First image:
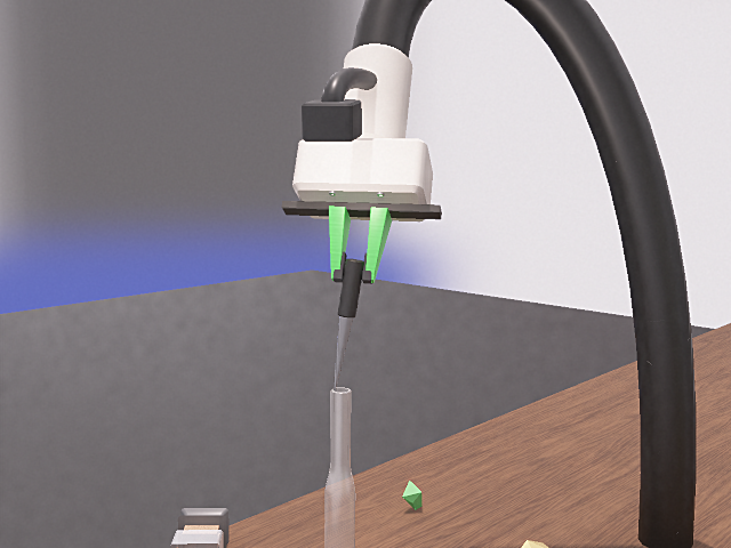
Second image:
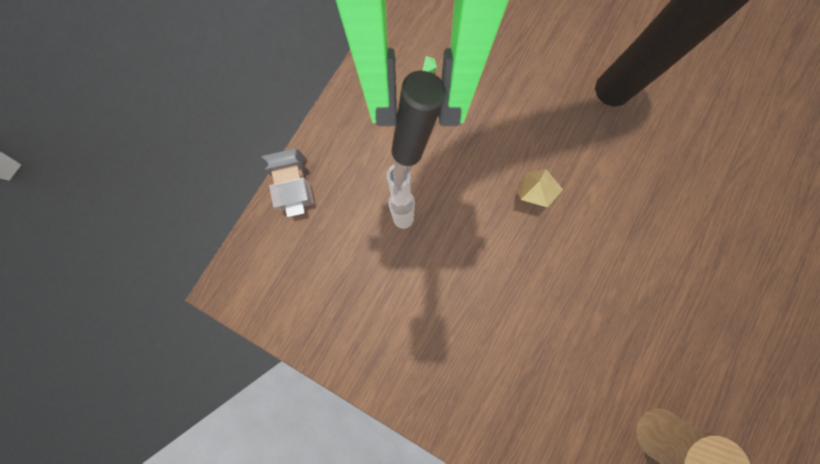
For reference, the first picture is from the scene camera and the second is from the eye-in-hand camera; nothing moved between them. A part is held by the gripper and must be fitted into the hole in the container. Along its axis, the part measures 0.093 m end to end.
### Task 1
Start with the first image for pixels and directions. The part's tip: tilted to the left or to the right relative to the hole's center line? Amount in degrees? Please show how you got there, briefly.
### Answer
Tip at (334, 390)
50 mm back along its center line: (345, 320)
If it were straight, that would be at (335, 320)
The difference has a component of 10.8 px to the right
At about 1.45 px/mm, that's 10.8 / 1.45 = 7.4 mm
Its top leans asin(7.4 / 50) = 9° that way, so its tip points to the left
Answer: Left, 9°

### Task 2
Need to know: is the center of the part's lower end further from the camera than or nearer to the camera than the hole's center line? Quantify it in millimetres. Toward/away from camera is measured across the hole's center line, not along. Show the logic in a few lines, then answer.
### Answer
The first image: tip at (334, 390), hole at (341, 390)
The second image: tip at (395, 193), hole at (398, 175)
Let g be the gap along the axis, d the offset away from the first image's camera, and s the offset to the right in the first image
s ≈ -4.5 mm
In the first image it looks -0.3 mm out along the axis: 0.96 g + 0.28 d = -0.3
In the second image it looks -10.5 mm out along the axis: 0.3 g + 0.95 d + 0.11 s = -10.5
Solving: g = 3.0 mm, d = -11.5 mm
Answer: Nearer, 11.5 mm

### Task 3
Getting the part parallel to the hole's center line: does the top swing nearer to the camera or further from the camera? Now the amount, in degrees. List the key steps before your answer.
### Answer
If it were straight, the part would be seen about 74° from end-on
It's seen about 77° from end-on
Its top leans 77 - 74 = 3° further from the camera, so its tip points nearer to the camera
Answer: Nearer, 3°
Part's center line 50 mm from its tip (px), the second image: (405, 155)
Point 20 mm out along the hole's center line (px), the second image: (397, 163)
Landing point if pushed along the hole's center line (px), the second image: (395, 195)
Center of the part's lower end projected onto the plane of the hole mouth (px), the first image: (334, 394)
